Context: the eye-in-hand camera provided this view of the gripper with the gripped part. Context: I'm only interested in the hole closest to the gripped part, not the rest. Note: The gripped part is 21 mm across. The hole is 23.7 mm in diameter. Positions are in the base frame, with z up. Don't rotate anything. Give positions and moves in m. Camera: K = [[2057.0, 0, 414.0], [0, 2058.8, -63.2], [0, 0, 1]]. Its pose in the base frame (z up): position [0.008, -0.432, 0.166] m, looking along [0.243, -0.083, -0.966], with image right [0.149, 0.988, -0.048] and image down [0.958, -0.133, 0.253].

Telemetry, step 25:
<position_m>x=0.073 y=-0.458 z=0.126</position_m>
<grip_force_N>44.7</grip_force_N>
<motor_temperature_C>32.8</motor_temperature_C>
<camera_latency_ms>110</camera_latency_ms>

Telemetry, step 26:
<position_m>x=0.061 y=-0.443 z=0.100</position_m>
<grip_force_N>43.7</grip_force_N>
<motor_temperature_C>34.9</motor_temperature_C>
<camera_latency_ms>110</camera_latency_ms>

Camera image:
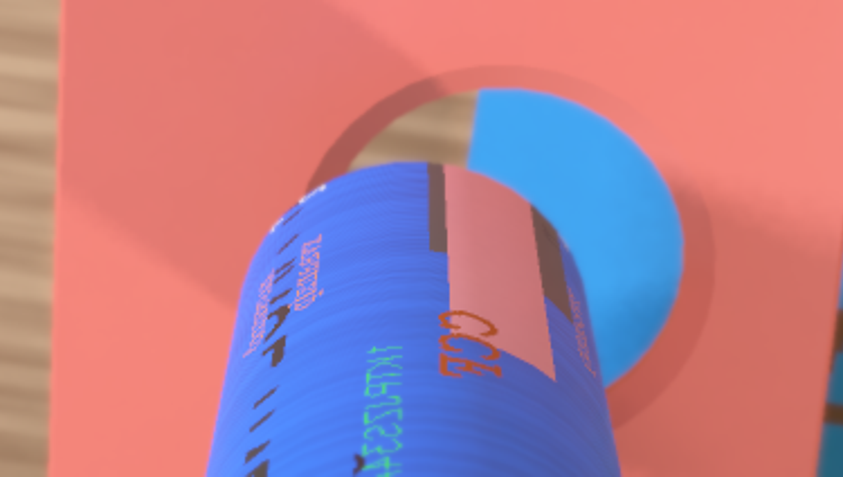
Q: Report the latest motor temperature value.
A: 34.9 C
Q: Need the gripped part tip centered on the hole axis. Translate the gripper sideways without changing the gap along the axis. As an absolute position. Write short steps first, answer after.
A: Now at x=0.061 y=-0.443 z=0.100
Move by x=0.002 y=0.005 z=0.000
x: 0.061 + 0.002 = 0.063
y: -0.443 + 0.005 = -0.438
z: 0.100 + 0.000 = 0.100
So: x=0.063 y=-0.438 z=0.100
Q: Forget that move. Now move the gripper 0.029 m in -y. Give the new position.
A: x=0.061 y=-0.472 z=0.100
